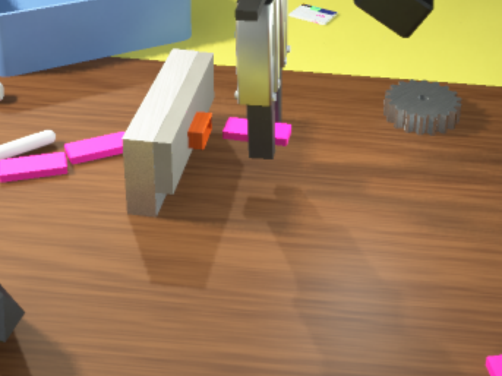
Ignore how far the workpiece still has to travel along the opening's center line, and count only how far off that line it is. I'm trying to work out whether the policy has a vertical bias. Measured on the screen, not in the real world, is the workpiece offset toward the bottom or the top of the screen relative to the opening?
Top
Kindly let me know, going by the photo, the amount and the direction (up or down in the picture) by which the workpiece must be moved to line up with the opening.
Down, 2.9 mm
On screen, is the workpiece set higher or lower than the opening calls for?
higher
